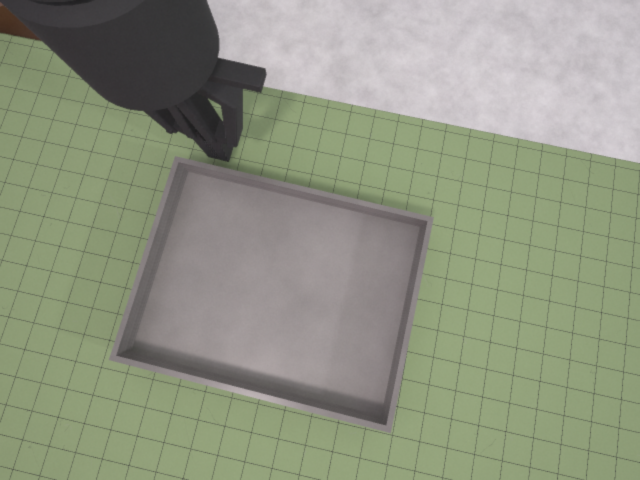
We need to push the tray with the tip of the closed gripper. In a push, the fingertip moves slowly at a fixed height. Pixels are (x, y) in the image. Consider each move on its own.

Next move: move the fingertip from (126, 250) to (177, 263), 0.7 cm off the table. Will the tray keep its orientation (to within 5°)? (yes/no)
yes

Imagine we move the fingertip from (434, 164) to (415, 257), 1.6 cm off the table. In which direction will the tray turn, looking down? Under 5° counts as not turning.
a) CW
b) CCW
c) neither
a

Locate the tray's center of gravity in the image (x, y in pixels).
(279, 287)
